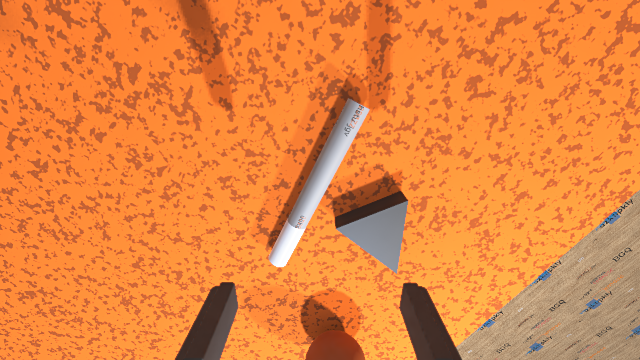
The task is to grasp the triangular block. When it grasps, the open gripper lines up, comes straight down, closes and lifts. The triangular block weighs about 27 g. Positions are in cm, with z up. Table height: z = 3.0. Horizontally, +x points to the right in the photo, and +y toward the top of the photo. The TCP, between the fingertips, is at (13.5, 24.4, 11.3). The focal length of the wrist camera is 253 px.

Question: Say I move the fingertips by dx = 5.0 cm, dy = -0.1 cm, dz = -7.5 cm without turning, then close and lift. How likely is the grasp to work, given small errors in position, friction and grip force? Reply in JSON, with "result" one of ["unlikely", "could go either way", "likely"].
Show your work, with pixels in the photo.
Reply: Open fingertips: (330, 220) and (436, 220)
Their height above the table: 0.8 cm
Way in: clear.
The fingers overlap it by 0.9 cm from their tips.
Width at the pads: 5.1 cm
Once gripped, the pads press on it head-on.
Weight: about 27 g
Center of mass: (377, 229), 1.1 cm horizontally from the middle of where it's gripped
The pads can hold that.
Answer: {"result": "likely"}
